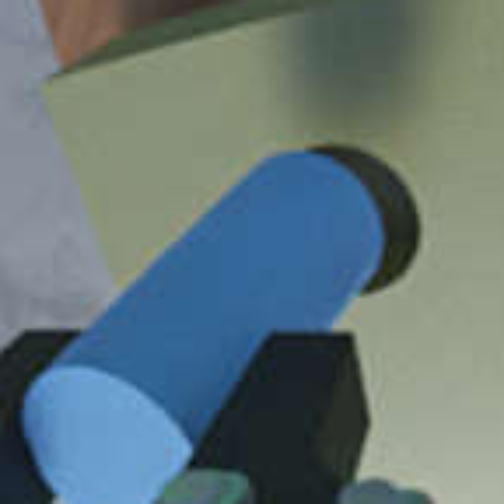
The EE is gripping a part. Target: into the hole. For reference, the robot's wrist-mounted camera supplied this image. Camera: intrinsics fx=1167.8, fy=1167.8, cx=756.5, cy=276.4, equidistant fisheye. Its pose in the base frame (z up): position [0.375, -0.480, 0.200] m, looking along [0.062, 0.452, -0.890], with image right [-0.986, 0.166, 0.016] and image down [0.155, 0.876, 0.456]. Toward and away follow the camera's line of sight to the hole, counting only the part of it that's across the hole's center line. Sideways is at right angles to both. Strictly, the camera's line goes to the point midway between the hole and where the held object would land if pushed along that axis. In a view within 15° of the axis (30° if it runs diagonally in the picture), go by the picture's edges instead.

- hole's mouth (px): (341, 222)
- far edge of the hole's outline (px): (301, 277)
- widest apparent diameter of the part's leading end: 159 px
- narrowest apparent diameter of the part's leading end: 128 px
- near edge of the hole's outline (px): (386, 163)
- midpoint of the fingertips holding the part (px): (188, 376)
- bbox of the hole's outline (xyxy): [265, 144, 420, 295]
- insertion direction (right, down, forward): [-0.02, -0.46, 0.89]
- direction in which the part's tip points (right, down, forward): [0.07, -0.47, 0.88]
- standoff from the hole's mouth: 11 mm
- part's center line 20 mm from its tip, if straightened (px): (252, 301)
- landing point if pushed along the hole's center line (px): (334, 191)
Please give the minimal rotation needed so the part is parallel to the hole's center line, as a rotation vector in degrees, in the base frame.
[0, -5, 0]
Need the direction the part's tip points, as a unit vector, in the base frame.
[-0.09, -0.01, -1.00]
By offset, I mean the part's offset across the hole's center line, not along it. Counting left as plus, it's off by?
3 mm
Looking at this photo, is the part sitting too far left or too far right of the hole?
It's sitting too far left.
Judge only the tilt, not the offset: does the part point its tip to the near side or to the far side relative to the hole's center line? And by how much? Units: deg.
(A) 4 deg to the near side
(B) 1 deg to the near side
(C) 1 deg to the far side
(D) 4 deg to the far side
A
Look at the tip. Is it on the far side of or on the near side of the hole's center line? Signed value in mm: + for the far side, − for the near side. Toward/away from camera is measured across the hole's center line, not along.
-3
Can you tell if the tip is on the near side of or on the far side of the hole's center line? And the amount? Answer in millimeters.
3 mm to the near side
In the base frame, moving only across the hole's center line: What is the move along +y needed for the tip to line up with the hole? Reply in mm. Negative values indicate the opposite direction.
5
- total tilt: 5 deg
